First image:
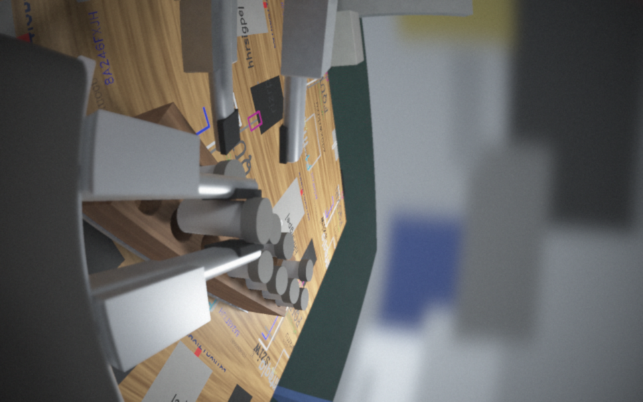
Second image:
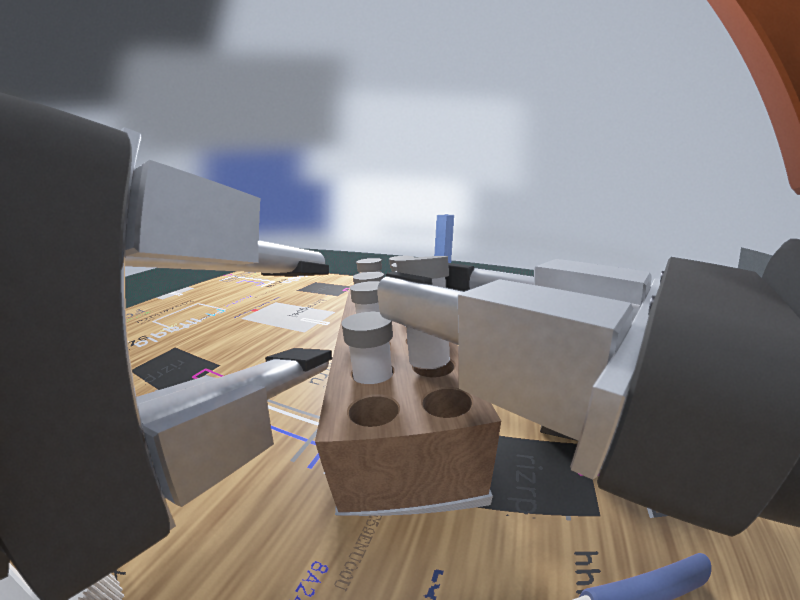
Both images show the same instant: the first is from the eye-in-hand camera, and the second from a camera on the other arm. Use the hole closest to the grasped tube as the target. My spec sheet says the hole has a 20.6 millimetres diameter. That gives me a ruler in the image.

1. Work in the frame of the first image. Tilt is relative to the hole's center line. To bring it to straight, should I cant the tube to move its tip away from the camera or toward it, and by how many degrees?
Tip away from the camera, 7.4°
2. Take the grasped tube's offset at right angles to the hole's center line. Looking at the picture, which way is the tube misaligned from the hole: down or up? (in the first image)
Up
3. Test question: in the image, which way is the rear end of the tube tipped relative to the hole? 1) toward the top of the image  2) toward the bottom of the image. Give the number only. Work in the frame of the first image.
2
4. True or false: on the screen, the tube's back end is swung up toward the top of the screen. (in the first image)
False
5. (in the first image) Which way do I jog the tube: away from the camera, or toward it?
away
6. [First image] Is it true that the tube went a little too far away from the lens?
No
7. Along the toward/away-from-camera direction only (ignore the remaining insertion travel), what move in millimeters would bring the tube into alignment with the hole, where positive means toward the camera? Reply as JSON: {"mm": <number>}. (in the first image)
{"mm": -3.1}
